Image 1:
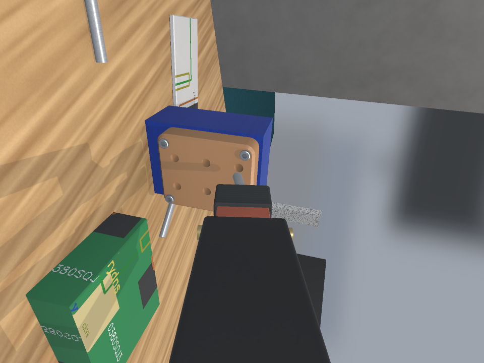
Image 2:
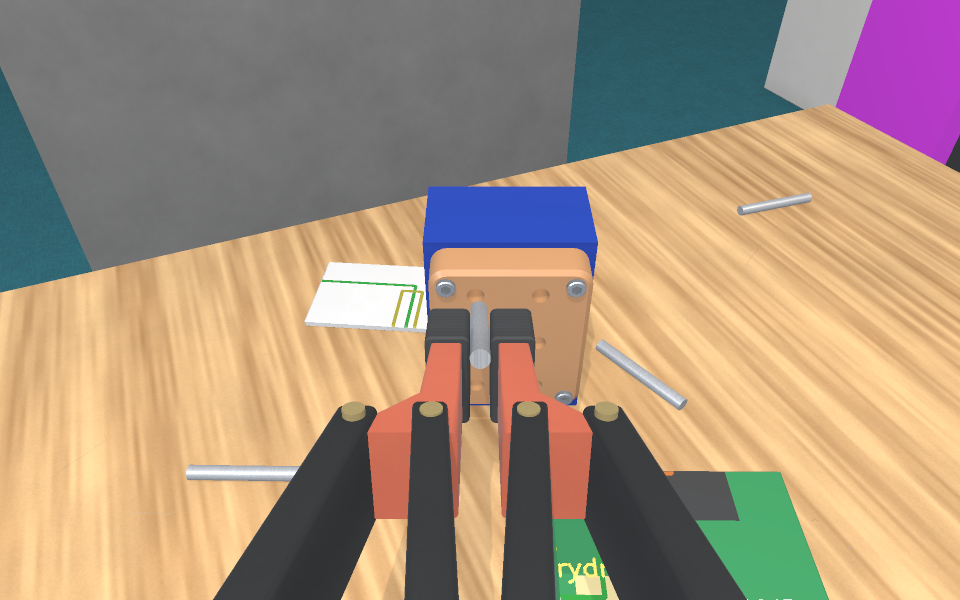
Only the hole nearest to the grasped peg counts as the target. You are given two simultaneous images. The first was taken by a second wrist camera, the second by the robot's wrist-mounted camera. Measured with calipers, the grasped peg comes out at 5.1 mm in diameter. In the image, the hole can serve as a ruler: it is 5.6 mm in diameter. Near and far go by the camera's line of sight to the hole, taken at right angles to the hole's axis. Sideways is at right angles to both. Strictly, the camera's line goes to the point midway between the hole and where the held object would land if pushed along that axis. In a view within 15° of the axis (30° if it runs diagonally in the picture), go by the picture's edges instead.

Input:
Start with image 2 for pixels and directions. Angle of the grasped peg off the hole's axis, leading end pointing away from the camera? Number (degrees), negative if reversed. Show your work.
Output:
If it were straight, the grasped peg would be seen about 41° from end-on
It's seen about 16° from end-on
Its back end leans 41 - 16 = 25° nearer to the camera, so its leading end points further from the camera
Answer: 25
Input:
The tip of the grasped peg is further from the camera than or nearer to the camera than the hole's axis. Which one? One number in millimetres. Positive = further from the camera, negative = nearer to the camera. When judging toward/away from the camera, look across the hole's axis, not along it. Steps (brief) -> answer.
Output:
Image 2: leading end at (478, 309), hole at (475, 295)
Image 1: leading end at (237, 176), hole at (238, 167)
Let g be the gap along the axis, d the offset away from image 2's camera, and s the offset to the right in image 2
s ≈ 1.0 mm
In image 2 it looks 4.1 mm out along the axis: 0.64 g + 0.77 d = 4.1
In image 1 it looks 1.6 mm across the axis (right is positive): -0.92 d + 0.4 s = 1.6
Solving: g = 8.0 mm, d = -1.3 mm
Answer: -1.3
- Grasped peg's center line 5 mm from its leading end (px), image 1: (238, 180)
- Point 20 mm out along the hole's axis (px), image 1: (228, 185)
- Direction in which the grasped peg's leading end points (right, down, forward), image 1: [-0.18, -0.52, 0.83]
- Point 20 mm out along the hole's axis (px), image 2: (475, 340)
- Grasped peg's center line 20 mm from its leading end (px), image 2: (479, 329)
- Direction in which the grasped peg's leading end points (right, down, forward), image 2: [-0.01, -0.27, 0.96]
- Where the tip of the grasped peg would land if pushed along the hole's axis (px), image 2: (478, 292)
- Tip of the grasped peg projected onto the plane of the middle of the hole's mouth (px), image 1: (240, 169)
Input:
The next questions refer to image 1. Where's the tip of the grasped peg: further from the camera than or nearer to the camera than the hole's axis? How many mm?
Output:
Further, 0.4 mm
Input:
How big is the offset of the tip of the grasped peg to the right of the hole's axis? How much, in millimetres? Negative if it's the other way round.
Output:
1.6
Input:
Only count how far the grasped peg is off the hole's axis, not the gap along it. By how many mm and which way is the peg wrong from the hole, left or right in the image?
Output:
1.6 mm right
